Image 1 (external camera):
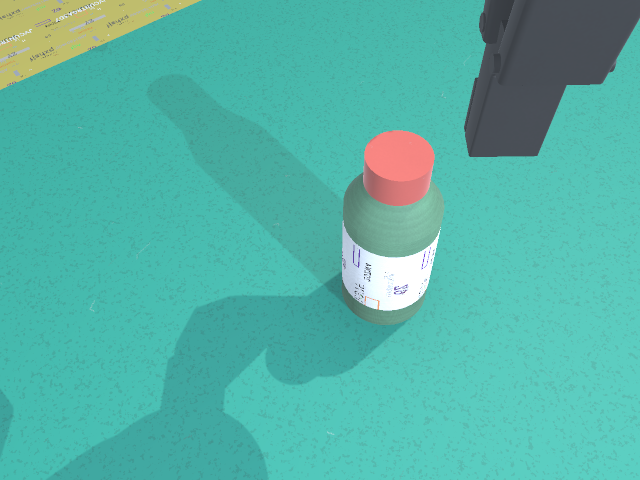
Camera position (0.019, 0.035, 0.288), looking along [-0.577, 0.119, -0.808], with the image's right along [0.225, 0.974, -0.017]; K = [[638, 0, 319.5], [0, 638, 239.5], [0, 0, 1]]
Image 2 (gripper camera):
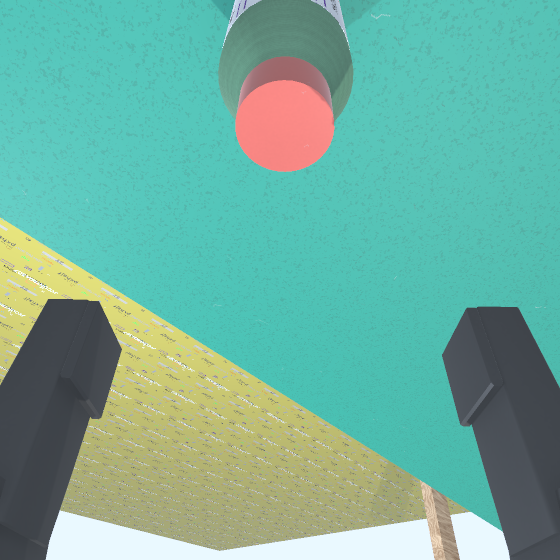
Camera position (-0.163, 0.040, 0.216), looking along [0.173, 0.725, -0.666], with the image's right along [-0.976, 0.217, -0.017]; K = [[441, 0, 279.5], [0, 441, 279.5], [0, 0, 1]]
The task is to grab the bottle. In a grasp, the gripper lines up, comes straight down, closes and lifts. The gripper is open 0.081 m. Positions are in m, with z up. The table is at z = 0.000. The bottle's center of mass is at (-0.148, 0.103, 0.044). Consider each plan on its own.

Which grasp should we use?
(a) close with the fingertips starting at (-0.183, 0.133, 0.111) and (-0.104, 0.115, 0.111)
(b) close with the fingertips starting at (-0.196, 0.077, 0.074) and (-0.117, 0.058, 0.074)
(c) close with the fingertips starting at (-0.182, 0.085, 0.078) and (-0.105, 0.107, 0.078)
(c)

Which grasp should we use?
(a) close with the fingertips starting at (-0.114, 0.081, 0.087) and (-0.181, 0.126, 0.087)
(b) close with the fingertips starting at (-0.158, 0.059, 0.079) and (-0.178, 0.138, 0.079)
(a)

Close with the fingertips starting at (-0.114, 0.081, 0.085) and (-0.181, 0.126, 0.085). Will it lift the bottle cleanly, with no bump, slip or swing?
Yes.
